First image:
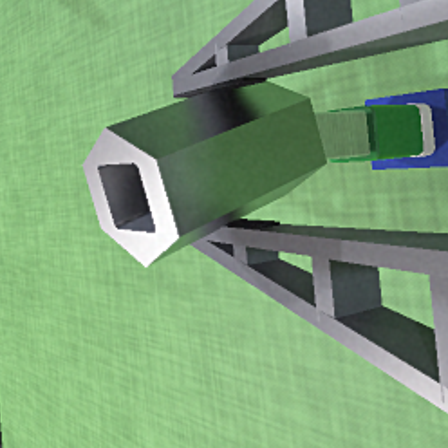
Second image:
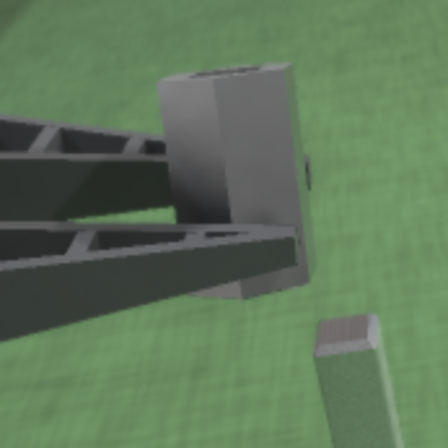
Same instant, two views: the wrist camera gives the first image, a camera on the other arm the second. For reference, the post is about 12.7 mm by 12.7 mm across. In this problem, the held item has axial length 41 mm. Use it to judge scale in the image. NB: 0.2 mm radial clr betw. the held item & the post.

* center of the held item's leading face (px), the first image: (271, 135)
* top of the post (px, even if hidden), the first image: (254, 141)
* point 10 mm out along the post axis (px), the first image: (227, 142)
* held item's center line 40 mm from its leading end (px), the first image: (128, 196)
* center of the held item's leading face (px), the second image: (253, 281)
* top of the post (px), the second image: (344, 329)
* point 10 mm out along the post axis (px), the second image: (335, 285)
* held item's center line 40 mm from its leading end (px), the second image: (227, 76)
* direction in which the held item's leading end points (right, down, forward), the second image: [0.10, 0.98, 0.15]
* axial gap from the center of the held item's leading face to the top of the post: 1.36 cm
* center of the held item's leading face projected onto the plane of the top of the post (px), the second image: (267, 341)
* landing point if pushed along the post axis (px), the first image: (310, 133)
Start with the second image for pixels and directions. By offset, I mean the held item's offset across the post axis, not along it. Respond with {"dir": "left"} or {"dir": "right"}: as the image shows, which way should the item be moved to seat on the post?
{"dir": "right"}
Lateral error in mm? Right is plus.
-15.2 mm
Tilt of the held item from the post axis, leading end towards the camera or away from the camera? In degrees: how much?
towards, 13.3°
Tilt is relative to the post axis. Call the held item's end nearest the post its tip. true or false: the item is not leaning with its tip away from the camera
true
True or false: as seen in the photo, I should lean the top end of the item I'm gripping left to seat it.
True
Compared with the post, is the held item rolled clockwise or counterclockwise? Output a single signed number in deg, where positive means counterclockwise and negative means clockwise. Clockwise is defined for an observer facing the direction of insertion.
-0.1
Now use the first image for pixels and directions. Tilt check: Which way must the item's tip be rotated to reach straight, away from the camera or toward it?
The tip must be rotated 2.4° away from the camera.
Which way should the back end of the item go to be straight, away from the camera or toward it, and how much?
Toward the camera, 2.4 degrees.
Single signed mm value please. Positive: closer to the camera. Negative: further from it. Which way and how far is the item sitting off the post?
15.3
